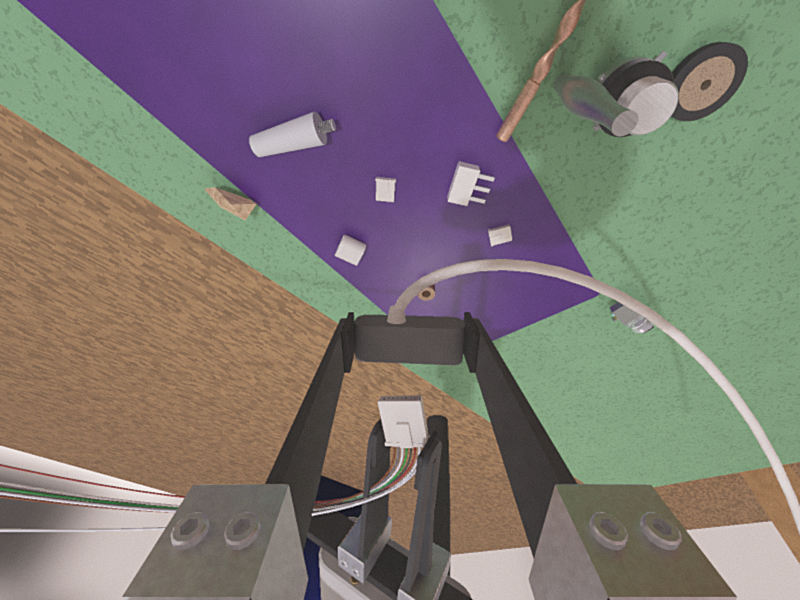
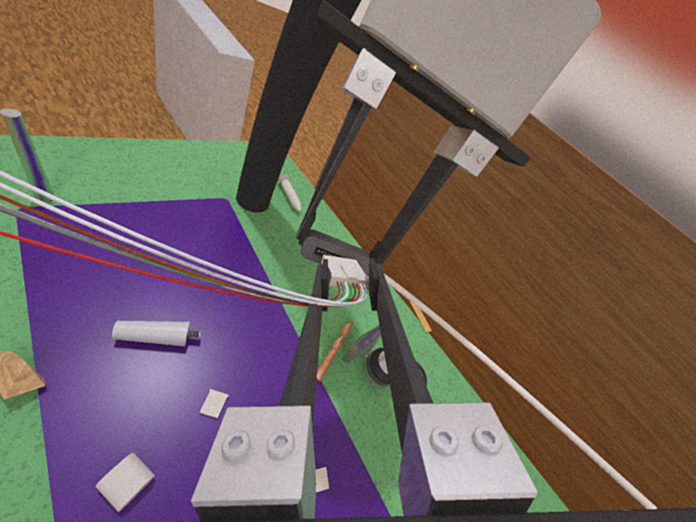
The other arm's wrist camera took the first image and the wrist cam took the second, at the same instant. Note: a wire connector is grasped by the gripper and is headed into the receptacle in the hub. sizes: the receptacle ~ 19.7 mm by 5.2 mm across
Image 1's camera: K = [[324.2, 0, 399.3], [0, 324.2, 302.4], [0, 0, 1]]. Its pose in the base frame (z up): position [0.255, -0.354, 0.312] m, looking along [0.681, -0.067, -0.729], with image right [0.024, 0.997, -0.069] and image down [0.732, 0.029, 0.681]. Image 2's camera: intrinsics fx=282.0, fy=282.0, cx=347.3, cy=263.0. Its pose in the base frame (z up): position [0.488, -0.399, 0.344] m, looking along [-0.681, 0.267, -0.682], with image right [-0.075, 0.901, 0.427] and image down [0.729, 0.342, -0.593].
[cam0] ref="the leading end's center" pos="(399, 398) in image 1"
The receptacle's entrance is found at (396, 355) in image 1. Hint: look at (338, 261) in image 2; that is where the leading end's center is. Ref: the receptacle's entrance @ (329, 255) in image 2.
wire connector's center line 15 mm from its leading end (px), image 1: (405, 426)
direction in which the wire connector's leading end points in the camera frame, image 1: [-0.17, -0.94, -0.29]
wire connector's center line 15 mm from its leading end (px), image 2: (346, 274)
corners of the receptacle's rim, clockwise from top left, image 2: (316, 246), (346, 257), (342, 264), (313, 253)
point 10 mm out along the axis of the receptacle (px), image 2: (330, 262)
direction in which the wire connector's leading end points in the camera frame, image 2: [-0.27, -0.46, 0.85]
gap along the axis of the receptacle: 18.1 mm
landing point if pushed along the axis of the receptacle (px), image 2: (335, 249)
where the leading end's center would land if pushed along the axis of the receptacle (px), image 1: (399, 360)

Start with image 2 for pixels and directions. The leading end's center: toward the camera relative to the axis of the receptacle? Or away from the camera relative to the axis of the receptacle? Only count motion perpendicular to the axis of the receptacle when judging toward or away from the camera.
toward

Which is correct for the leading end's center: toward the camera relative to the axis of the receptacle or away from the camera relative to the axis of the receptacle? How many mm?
2.9 mm toward

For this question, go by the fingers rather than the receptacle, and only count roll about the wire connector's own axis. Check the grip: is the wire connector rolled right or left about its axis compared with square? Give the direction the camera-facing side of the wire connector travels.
right

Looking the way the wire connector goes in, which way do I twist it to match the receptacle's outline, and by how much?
Clockwise, 9°

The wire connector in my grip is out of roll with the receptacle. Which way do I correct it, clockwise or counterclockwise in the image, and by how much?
Clockwise, by 9°.

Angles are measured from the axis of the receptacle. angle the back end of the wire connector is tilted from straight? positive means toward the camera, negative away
-7°

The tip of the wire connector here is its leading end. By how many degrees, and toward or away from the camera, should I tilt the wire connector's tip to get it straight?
7 degrees, away from the camera.

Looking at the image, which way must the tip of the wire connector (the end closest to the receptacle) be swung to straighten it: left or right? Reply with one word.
right

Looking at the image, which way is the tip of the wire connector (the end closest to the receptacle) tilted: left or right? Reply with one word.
left

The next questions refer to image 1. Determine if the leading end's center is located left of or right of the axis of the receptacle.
right

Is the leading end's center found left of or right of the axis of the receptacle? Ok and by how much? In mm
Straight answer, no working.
1.6 mm right

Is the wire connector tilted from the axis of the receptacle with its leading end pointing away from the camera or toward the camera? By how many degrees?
1° toward
